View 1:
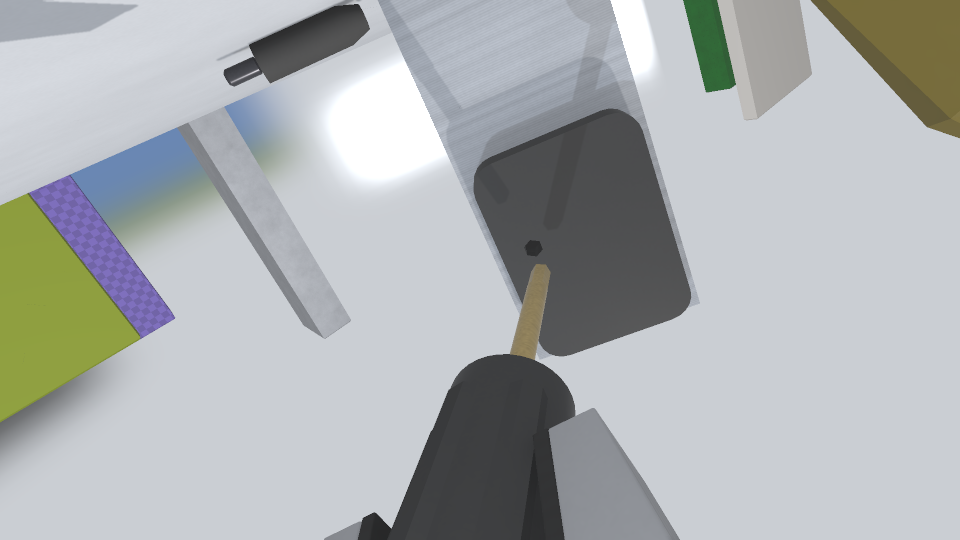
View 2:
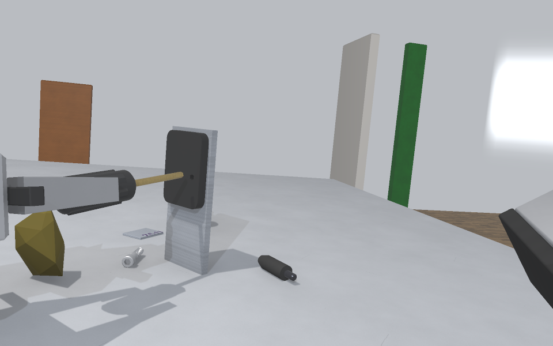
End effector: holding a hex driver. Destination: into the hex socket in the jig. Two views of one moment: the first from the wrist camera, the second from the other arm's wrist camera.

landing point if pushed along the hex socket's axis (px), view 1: (537, 255)
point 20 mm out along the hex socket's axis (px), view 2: (170, 178)
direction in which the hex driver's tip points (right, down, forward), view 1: [0.19, -0.40, 0.90]
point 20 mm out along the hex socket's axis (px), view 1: (541, 282)
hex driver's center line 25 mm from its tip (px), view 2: (156, 179)
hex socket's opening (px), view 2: (191, 177)
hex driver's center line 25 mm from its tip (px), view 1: (529, 321)
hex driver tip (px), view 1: (541, 271)
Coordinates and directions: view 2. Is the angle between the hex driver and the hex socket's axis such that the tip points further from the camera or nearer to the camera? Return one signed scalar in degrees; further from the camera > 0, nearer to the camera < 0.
9
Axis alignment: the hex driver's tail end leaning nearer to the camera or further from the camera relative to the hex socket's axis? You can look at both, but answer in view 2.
nearer
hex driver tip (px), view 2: (181, 174)
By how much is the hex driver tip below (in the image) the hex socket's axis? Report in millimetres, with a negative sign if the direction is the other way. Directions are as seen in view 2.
-2
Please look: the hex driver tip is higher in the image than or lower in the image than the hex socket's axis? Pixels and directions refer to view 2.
higher
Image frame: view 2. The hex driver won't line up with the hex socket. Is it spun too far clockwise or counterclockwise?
It's spun 9° too far counterclockwise.
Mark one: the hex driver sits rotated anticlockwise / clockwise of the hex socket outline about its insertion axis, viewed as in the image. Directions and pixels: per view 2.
anticlockwise
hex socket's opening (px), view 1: (533, 248)
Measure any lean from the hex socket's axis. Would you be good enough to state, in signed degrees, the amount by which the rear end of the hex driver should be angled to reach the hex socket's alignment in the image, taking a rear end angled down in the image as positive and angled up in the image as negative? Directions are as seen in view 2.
-6°
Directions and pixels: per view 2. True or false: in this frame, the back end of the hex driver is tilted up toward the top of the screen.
False
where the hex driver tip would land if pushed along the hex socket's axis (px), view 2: (191, 174)
